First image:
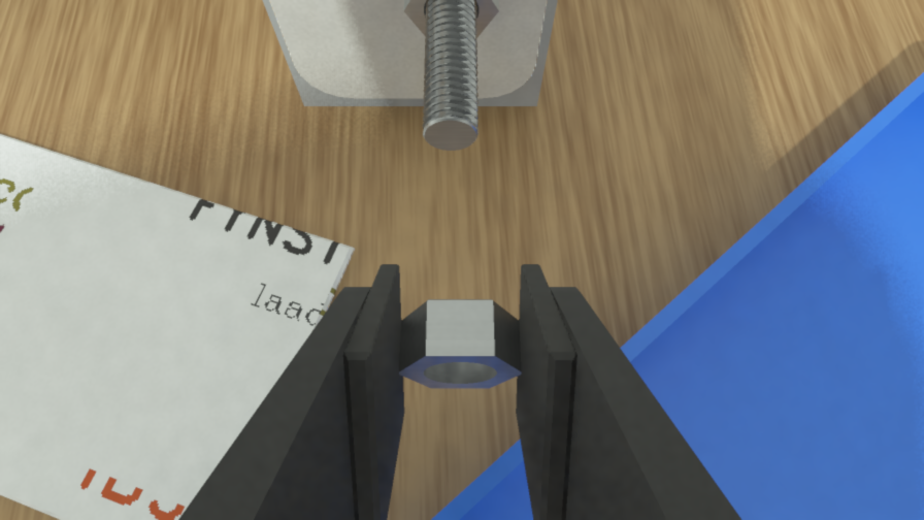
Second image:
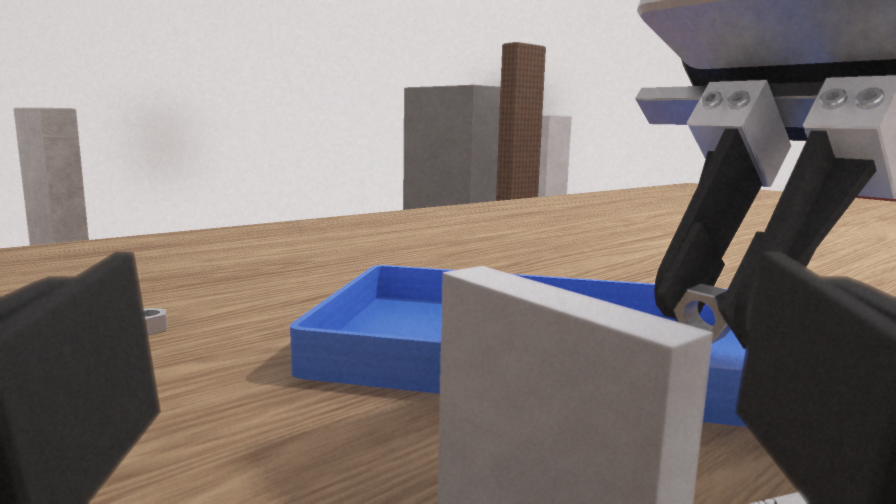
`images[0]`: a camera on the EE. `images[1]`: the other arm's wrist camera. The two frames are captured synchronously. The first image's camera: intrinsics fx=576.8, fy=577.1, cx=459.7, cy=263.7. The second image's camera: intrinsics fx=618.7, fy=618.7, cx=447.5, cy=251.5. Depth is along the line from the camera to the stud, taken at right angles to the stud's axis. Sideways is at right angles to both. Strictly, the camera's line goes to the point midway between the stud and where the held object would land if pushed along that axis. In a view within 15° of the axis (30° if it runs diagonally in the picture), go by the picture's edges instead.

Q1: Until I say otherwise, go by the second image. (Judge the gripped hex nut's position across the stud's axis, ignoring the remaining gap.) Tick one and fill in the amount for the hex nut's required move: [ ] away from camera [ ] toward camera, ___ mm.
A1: Toward camera, 1.2 mm
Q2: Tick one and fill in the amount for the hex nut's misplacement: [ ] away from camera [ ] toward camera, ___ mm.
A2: Away from camera, 1.2 mm
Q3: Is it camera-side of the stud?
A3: No.
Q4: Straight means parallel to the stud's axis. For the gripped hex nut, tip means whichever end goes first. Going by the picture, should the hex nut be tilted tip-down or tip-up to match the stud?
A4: tip-up
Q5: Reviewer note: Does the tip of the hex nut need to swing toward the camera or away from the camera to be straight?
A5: The tip needs to swing 2.7° toward the camera.
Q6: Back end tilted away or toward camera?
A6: toward
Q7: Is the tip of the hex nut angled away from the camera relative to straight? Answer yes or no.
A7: yes
